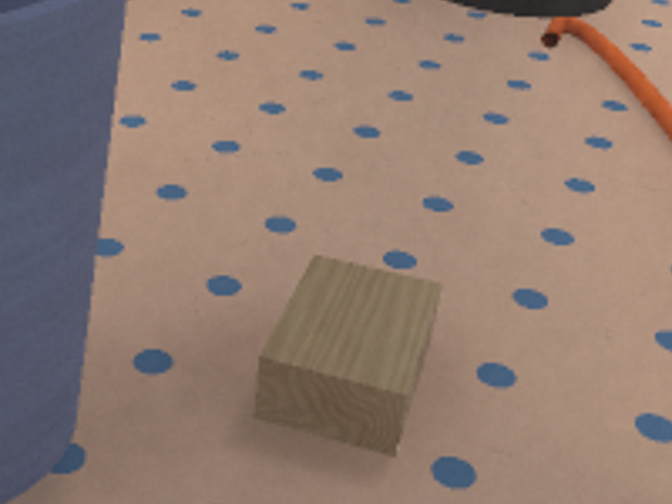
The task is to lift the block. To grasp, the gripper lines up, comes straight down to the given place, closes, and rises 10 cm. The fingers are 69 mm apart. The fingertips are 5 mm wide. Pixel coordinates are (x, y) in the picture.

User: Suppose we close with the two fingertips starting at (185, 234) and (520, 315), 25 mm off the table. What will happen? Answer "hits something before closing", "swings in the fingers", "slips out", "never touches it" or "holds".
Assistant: never touches it
